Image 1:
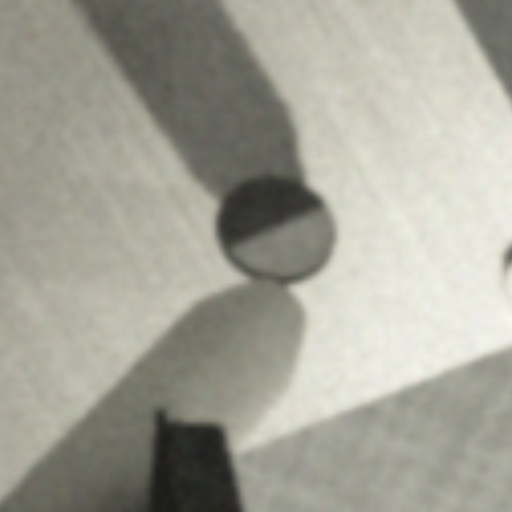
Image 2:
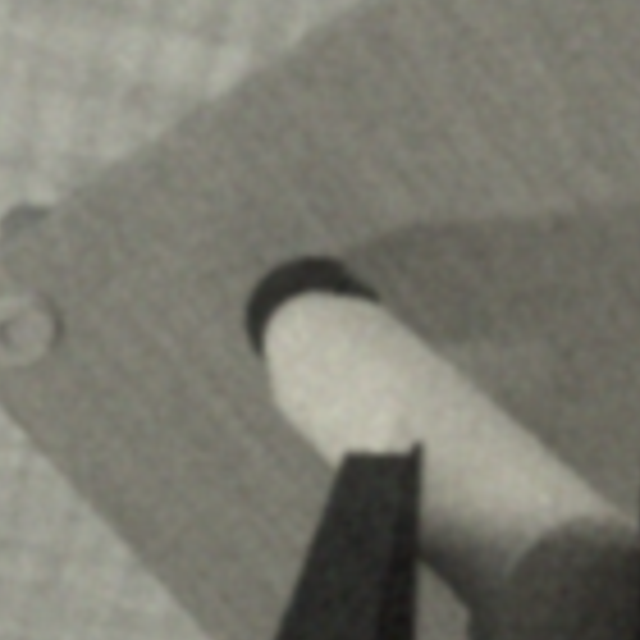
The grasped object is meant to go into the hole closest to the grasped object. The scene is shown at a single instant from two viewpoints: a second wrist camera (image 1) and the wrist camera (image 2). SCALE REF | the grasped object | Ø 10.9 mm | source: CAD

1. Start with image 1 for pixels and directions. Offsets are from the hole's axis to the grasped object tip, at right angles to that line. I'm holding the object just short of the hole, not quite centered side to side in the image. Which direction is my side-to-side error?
Rightward.
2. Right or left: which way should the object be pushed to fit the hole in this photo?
It should be pushed to the left.
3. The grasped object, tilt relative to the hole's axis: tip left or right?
right
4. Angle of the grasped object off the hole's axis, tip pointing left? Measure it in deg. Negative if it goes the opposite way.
-16
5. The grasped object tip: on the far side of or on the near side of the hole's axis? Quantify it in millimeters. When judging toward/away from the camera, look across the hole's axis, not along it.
far side, 3 mm
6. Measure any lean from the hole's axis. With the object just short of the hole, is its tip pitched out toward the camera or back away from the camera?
Out toward the camera
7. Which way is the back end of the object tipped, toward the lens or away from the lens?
Away from the lens
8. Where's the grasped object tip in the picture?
(269, 314)
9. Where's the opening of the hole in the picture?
(275, 231)
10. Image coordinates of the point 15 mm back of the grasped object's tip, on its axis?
(191, 400)
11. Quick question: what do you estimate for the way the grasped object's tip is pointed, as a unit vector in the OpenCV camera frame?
[0.49, -0.41, 0.77]
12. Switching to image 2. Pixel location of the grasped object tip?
(308, 336)
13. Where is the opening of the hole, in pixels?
(313, 318)
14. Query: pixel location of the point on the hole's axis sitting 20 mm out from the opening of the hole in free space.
(335, 432)
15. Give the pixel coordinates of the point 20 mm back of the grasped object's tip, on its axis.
(413, 436)
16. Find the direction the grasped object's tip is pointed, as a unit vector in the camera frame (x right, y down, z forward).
[-0.48, -0.29, 0.83]
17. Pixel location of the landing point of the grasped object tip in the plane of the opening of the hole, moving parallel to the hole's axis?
(299, 285)
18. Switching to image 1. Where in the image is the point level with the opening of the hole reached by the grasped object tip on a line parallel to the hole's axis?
(284, 262)
